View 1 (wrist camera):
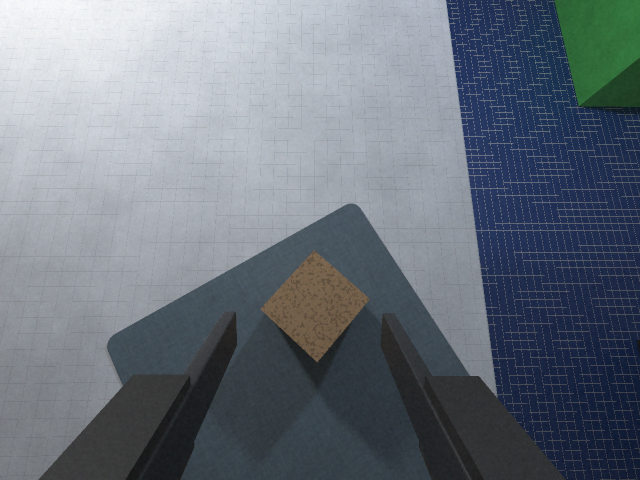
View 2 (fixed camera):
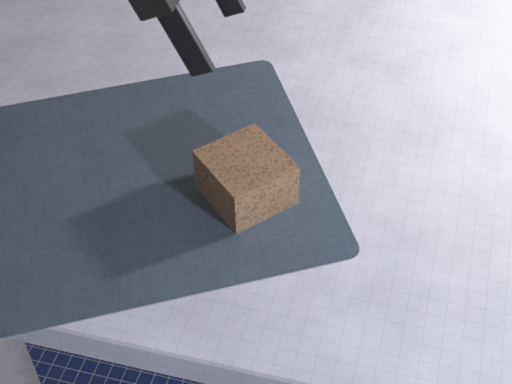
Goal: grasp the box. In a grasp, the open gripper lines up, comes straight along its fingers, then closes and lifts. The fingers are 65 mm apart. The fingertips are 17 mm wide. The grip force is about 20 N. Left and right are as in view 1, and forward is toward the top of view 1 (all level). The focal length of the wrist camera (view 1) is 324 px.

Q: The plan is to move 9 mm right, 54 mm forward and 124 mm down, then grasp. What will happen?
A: It slips out as the fingers close.

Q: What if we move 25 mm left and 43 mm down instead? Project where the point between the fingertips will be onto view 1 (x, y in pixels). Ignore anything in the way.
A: [266, 327]

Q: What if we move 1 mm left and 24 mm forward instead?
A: [308, 275]

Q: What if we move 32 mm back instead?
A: [308, 405]

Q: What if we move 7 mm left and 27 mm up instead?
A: [289, 330]

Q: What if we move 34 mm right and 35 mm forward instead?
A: [380, 254]

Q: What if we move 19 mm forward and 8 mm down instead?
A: [309, 288]

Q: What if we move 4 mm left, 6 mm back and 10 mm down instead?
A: [301, 341]

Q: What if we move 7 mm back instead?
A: [309, 345]
